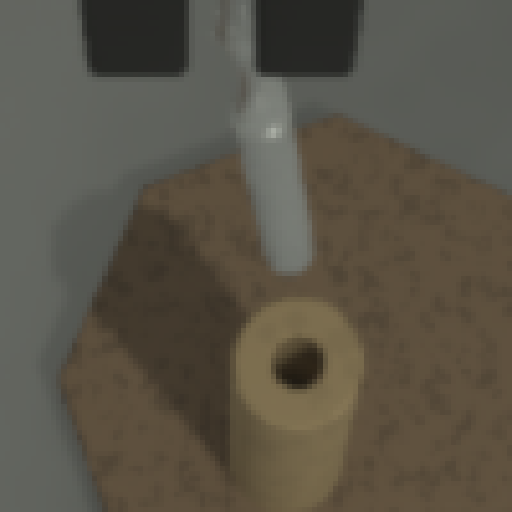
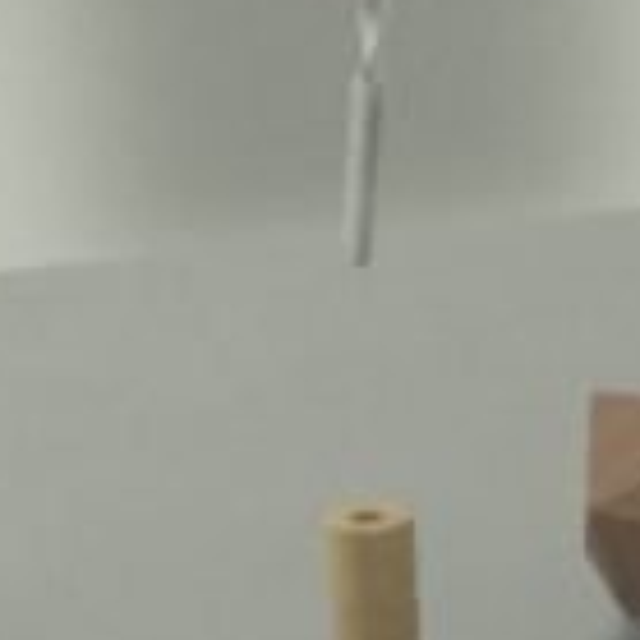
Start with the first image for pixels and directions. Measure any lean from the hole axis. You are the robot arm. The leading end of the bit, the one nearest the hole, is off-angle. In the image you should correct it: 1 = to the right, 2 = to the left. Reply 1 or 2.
2

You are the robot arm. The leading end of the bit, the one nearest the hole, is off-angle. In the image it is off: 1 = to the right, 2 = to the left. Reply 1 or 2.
1

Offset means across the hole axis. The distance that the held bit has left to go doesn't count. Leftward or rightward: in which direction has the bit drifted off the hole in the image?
Leftward

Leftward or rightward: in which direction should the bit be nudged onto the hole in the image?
Rightward

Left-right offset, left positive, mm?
1.9 mm

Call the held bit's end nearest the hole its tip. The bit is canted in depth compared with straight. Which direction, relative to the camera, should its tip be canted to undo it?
Away from the camera

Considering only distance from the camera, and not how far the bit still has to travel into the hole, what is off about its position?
It is too close to the camera

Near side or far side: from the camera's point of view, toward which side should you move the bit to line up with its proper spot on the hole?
Far side

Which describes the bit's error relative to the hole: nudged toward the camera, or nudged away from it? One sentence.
It's nudged toward the camera.
